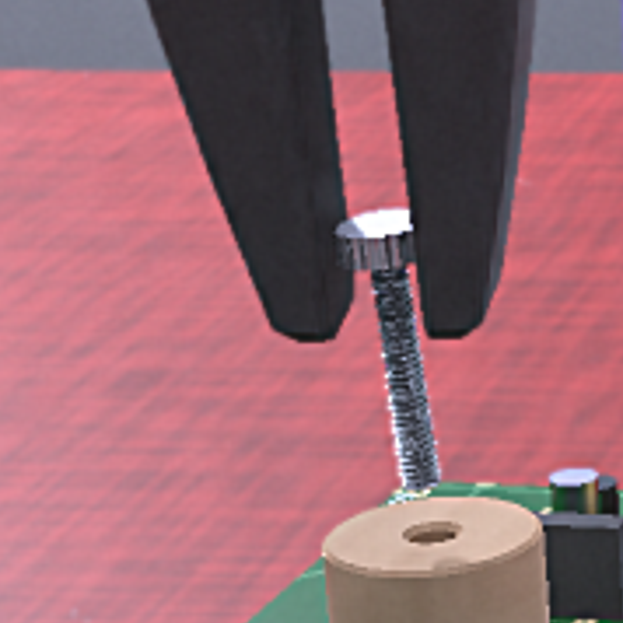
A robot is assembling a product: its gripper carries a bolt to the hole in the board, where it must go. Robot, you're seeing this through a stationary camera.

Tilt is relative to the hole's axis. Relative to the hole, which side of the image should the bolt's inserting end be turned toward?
Left
